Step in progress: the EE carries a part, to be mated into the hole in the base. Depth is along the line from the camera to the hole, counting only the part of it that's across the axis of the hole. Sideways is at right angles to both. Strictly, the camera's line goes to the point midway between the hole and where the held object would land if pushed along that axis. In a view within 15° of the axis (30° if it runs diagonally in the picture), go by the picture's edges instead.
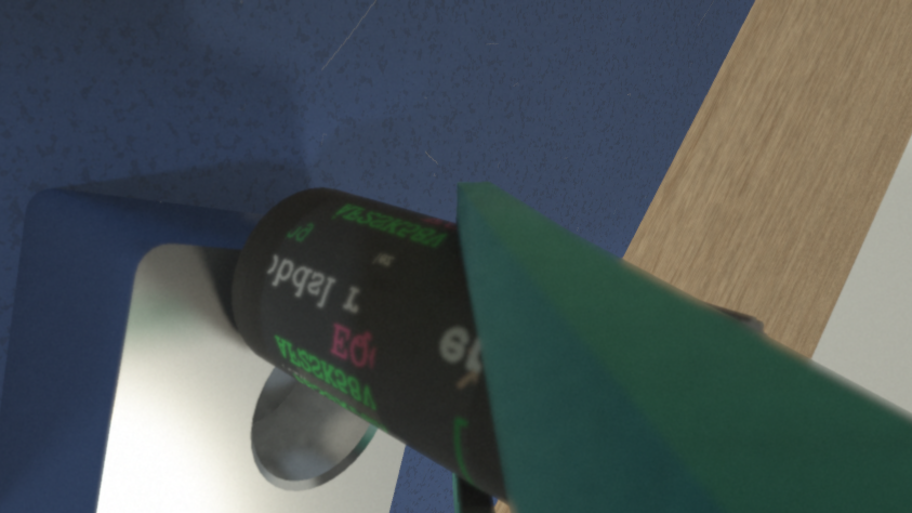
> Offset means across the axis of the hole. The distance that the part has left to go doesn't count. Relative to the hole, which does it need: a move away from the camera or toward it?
away

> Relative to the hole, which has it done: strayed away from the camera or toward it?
toward

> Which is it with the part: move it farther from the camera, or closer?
Move it farther from the camera, 31.6 mm.

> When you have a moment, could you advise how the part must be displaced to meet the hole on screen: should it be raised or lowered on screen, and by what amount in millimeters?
Lowered, 27.0 mm
